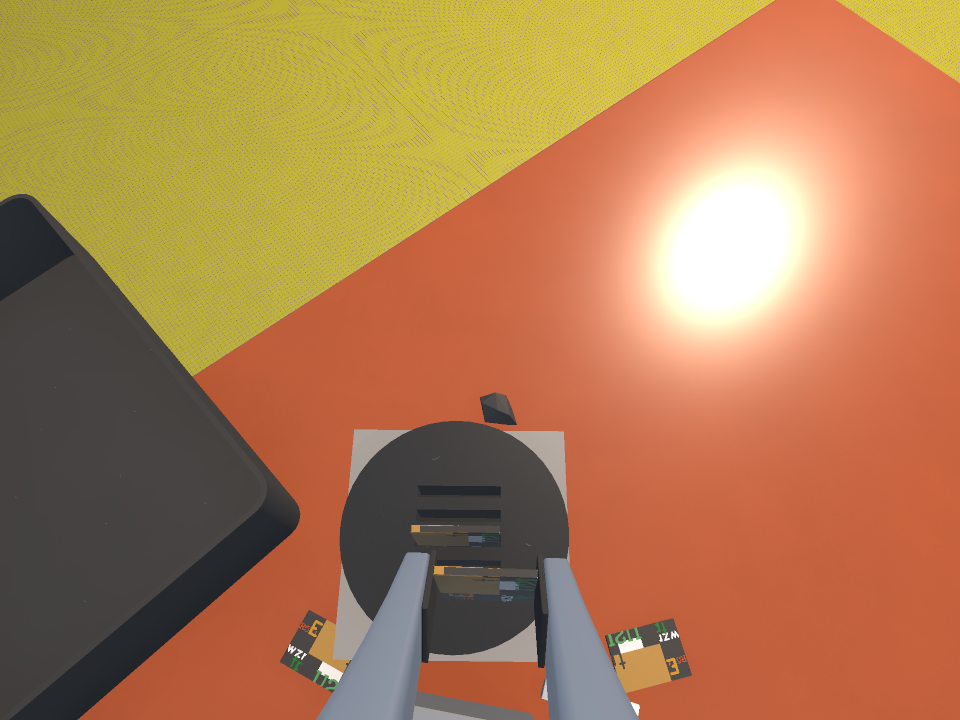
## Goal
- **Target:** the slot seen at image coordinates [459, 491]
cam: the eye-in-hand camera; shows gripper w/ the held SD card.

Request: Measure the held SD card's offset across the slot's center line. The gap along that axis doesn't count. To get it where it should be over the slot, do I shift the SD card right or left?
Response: left

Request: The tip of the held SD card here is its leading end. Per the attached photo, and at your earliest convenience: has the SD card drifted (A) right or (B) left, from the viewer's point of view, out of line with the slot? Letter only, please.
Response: A

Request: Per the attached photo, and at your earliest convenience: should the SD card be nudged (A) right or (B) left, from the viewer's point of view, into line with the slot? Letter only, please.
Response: B

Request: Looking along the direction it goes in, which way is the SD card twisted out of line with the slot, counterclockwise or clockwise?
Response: It's twisted 1.6° clockwise out of line.

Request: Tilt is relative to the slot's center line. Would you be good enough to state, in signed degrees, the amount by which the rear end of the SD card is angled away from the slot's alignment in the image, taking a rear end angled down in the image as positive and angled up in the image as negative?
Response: -5.1°

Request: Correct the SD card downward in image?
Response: No
